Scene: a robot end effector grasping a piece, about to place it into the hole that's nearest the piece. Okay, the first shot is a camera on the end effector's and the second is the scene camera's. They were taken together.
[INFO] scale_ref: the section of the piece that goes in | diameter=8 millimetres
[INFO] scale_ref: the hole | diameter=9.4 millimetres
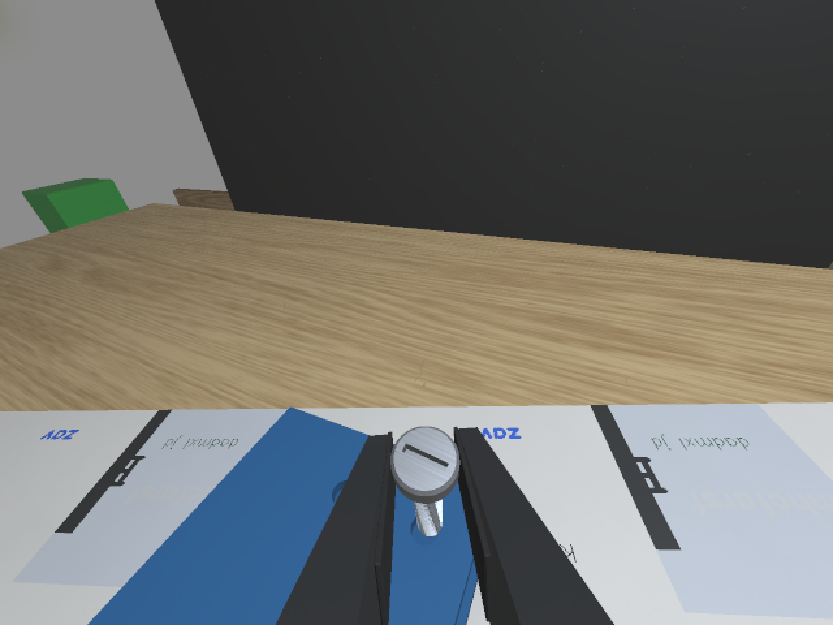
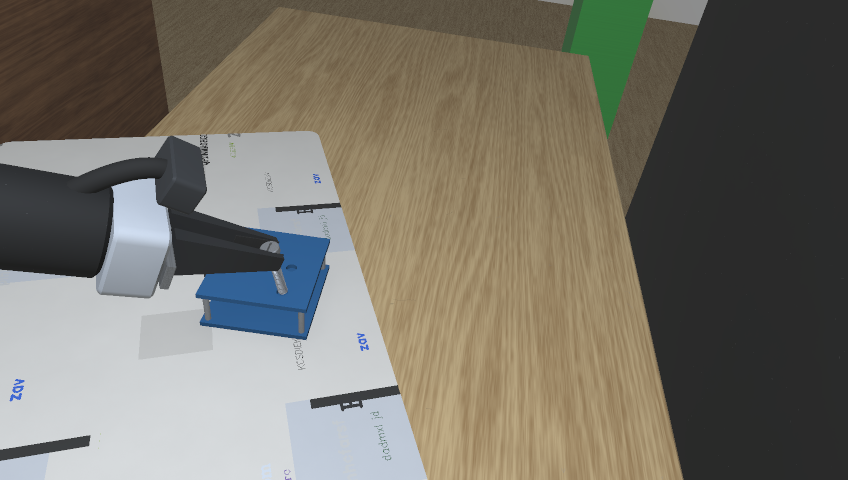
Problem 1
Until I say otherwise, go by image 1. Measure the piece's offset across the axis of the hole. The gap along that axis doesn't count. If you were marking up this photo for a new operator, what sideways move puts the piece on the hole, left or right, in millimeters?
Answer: Left, 1.9 mm
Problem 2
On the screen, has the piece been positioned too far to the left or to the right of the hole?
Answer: It has been positioned too far to the right.
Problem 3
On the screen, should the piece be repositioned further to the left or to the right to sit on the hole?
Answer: It should be repositioned further to the left.
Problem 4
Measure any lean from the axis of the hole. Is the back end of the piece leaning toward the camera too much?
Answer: Yes
